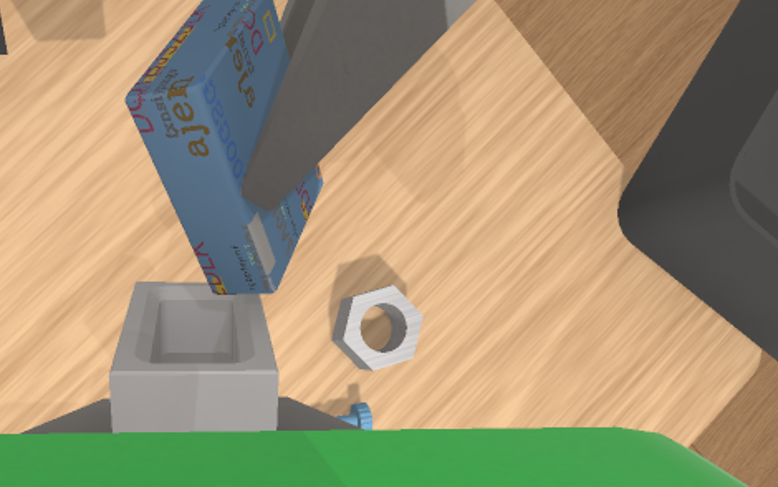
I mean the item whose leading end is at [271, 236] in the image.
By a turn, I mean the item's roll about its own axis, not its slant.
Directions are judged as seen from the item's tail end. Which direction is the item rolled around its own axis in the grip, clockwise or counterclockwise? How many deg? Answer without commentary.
Clockwise, 30 degrees
